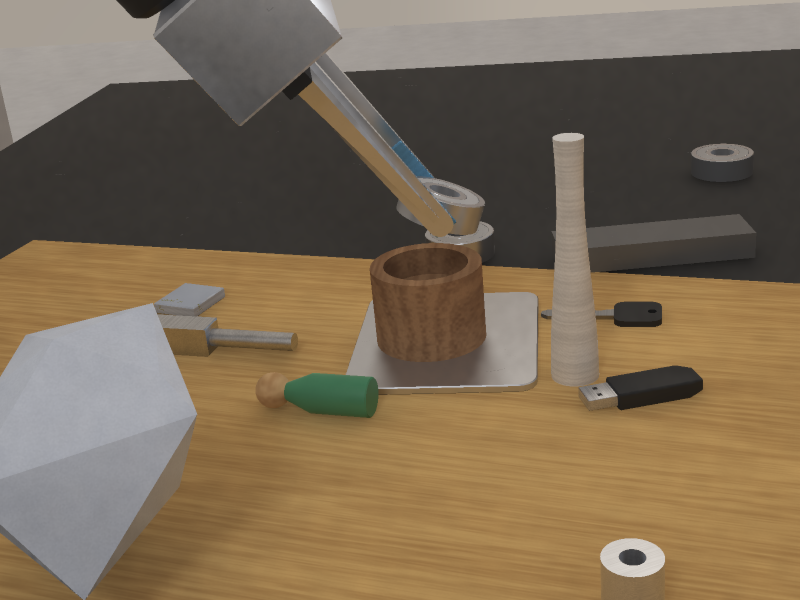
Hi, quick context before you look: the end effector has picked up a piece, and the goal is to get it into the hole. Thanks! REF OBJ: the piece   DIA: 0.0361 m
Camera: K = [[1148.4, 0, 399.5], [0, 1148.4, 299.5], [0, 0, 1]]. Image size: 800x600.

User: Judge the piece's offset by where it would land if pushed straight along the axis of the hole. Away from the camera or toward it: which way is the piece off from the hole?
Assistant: away
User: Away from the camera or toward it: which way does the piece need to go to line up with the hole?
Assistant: toward
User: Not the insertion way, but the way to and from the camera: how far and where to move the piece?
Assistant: 6.3 mm closer to the camera
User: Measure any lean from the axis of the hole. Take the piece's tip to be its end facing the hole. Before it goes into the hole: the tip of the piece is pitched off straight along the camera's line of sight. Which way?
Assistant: Toward the lens
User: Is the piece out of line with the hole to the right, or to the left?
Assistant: right
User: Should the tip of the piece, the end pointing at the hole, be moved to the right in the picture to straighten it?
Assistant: Yes
